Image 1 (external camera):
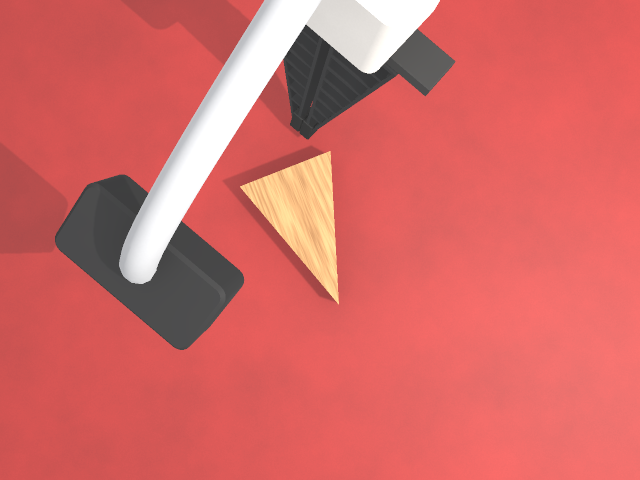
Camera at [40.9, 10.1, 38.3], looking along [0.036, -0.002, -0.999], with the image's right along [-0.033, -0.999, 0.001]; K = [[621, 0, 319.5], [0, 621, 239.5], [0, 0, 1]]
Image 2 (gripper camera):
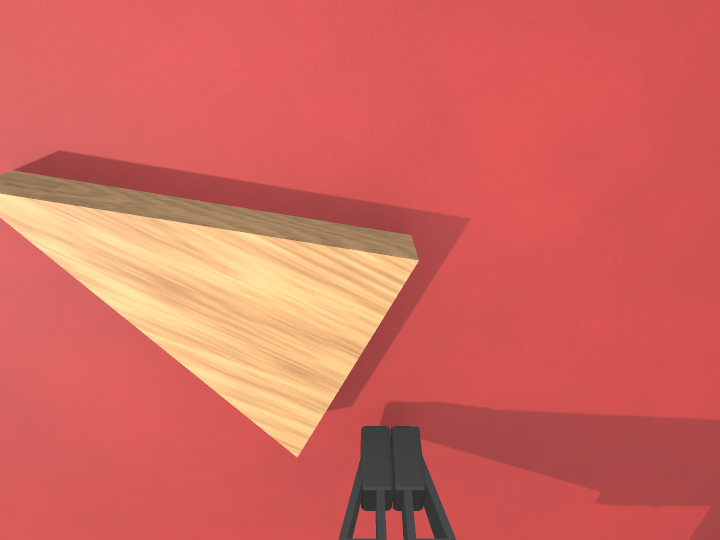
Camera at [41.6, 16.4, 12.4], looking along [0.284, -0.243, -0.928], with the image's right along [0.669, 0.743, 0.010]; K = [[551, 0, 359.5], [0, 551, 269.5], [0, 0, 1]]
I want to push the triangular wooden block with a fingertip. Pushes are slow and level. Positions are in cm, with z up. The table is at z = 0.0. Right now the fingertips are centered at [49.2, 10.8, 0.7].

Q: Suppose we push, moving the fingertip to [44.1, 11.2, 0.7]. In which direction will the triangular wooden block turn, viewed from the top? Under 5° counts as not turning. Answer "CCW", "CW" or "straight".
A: straight
